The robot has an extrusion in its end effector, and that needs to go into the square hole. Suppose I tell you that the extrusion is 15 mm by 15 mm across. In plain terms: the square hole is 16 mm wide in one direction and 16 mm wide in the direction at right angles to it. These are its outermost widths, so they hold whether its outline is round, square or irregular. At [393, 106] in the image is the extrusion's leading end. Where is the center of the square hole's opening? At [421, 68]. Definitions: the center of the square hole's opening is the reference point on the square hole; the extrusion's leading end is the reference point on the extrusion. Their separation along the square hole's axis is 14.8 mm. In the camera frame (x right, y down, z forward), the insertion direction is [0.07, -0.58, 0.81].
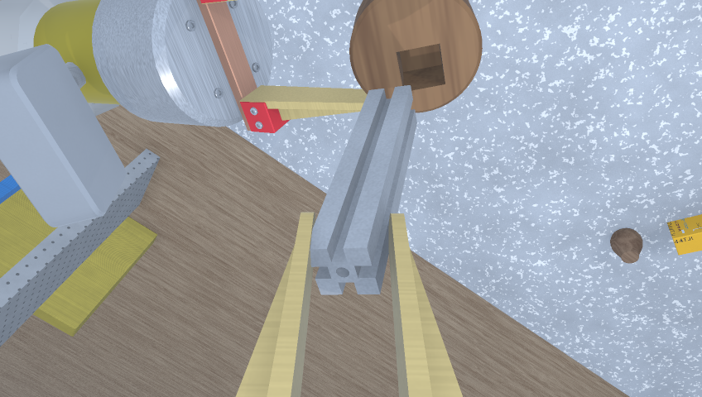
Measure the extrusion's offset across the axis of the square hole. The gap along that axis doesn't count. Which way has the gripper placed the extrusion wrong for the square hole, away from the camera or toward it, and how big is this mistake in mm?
Away from the camera, 7.9 mm.
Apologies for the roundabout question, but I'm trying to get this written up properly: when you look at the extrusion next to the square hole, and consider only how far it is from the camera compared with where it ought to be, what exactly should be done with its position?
Move it closer to the camera
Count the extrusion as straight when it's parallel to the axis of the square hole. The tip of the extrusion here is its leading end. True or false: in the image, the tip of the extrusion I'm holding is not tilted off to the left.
True
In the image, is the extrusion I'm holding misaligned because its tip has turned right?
Yes
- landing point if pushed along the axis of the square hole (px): [393, 89]
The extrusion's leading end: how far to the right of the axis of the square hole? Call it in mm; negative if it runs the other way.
-10.6
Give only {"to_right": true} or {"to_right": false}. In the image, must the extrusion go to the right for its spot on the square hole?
{"to_right": true}
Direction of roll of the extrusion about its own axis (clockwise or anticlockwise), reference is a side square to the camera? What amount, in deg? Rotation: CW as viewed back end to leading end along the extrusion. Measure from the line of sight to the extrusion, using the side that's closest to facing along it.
26 degrees anticlockwise
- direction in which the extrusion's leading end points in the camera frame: [0.20, -0.60, 0.78]
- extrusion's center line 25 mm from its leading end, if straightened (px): [392, 140]
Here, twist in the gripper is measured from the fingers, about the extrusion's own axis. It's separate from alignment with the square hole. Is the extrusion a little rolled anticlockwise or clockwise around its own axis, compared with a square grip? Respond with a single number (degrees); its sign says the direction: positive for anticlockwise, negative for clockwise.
14
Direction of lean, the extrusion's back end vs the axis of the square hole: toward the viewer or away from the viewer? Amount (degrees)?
1 degree away
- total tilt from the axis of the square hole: 8 degrees
